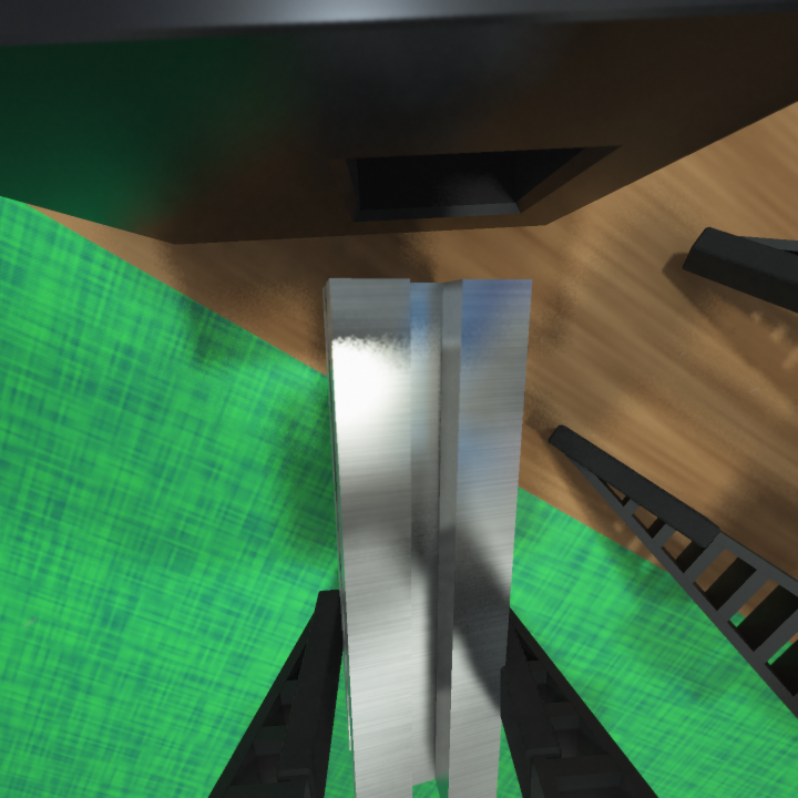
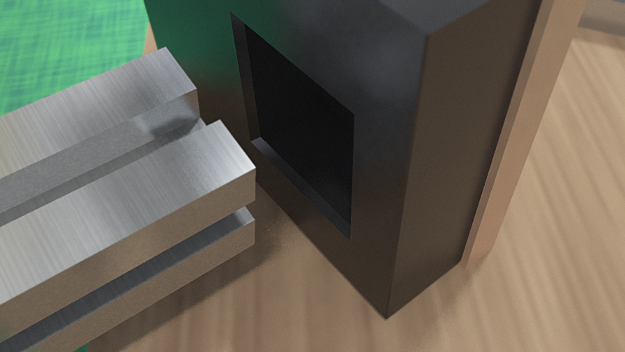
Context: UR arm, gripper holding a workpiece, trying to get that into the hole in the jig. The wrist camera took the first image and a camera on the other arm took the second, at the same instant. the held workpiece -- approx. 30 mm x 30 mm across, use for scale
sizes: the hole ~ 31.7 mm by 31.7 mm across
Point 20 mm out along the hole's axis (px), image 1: (453, 318)
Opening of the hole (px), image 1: (451, 194)
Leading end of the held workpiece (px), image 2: (212, 151)
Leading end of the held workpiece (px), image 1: (410, 284)
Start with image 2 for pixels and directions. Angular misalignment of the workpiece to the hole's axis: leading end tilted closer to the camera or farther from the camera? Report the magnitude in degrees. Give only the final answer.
Closer, 1 degree
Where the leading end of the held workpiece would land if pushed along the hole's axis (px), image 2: (271, 119)
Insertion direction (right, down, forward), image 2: [0.79, -0.49, 0.38]
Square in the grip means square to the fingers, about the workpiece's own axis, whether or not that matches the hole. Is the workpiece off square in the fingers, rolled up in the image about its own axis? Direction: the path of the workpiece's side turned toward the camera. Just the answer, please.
No
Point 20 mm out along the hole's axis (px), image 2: (202, 182)
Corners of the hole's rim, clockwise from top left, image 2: (235, 23), (347, 116), (344, 230), (254, 140)
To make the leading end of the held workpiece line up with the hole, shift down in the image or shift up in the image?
Down
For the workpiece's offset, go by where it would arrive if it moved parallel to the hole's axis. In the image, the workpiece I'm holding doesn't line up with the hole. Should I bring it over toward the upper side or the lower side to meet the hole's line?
lower
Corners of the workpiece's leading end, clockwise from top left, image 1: (329, 278), (532, 279), (457, 288), (322, 288)
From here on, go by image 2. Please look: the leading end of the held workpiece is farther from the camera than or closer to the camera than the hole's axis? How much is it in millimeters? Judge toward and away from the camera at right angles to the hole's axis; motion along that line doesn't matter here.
Farther, 6.5 mm
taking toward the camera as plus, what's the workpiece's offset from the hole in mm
-6.5 mm
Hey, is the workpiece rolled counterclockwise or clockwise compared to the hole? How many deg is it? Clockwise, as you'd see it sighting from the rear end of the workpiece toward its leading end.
Clockwise, 11 degrees
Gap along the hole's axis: 13.8 mm
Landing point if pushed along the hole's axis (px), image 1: (406, 200)
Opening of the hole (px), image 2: (292, 130)
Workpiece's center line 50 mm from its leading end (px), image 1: (411, 532)
